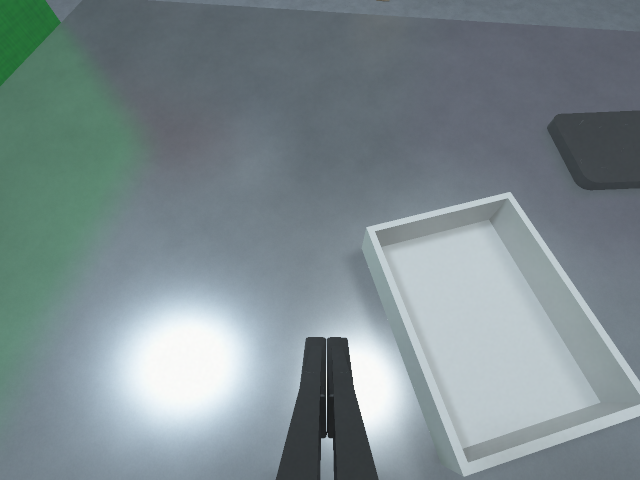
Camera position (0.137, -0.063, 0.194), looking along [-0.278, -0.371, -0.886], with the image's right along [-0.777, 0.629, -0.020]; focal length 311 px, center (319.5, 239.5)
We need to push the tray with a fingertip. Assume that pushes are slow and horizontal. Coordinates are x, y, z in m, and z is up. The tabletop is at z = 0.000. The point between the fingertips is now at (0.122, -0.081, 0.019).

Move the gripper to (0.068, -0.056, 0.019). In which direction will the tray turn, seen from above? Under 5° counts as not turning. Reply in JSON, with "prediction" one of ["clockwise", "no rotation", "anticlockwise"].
{"prediction": "no rotation"}

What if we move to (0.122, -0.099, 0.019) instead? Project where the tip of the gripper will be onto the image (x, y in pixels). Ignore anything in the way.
(306, 327)
